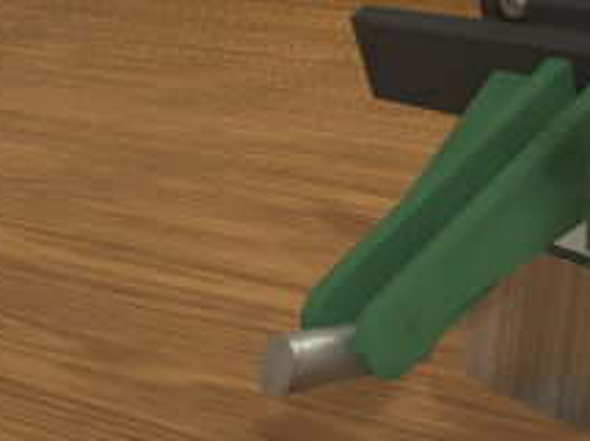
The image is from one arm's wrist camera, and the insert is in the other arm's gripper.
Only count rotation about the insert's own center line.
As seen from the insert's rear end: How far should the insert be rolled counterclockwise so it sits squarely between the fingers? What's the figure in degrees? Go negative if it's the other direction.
-19
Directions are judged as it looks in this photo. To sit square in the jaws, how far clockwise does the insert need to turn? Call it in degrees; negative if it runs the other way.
-19
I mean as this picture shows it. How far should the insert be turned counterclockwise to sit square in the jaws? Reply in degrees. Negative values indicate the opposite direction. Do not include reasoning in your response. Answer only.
19
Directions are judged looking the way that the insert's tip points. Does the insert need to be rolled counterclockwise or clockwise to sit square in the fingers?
Clockwise
